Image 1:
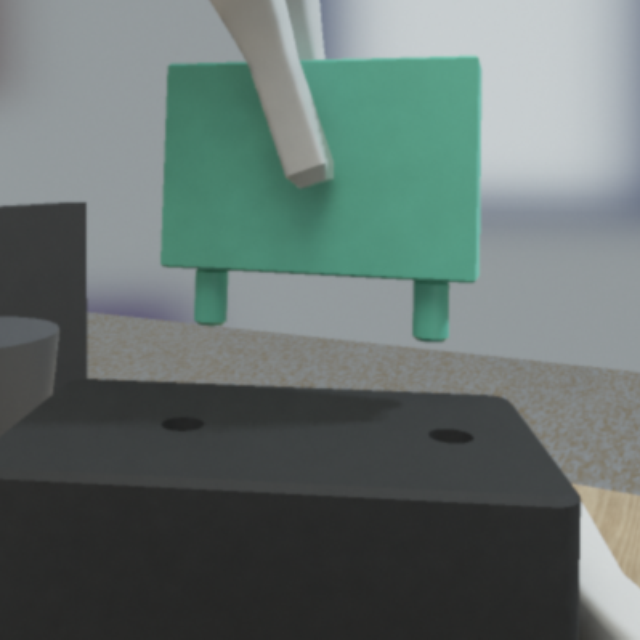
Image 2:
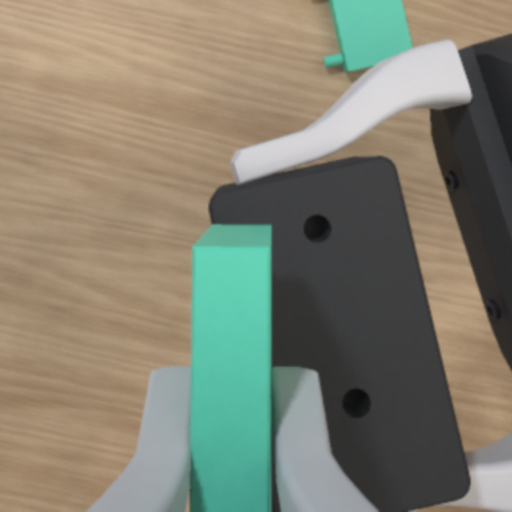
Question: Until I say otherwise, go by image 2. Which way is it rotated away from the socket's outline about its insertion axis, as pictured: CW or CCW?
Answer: CW
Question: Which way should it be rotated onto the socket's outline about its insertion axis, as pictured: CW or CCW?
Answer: CCW
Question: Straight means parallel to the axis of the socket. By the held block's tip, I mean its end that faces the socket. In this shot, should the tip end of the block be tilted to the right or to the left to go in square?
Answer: It should be tilted to the left.
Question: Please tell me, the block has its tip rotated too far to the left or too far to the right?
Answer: Too far to the right.
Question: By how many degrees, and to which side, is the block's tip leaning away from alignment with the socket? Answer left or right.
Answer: 3.2 degrees, right
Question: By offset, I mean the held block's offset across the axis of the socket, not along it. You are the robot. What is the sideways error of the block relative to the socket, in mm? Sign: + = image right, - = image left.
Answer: -18 mm
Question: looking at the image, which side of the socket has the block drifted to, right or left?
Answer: left
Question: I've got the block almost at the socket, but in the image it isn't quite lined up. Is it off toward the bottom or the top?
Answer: bottom
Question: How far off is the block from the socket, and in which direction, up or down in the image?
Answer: 4 mm down
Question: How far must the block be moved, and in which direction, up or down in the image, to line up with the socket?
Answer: 4 mm up
